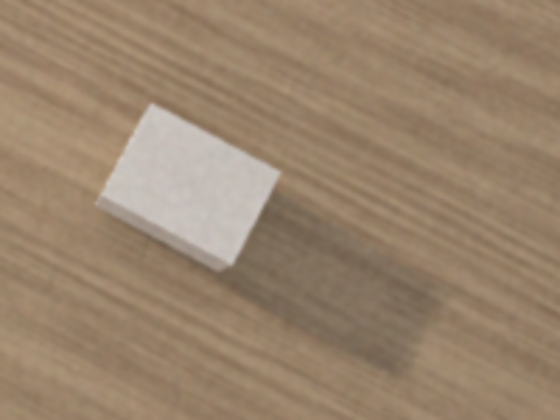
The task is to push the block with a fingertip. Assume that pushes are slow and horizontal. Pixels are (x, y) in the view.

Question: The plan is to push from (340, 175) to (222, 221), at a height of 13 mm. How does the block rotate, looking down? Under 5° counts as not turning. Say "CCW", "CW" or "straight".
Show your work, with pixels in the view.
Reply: In the view, it goes mostly left.
The center of mass is at (185, 189).
The push's line passes below the center of mass.
Pushing left, below the center of mass, turns it clockwise.
Answer: CW
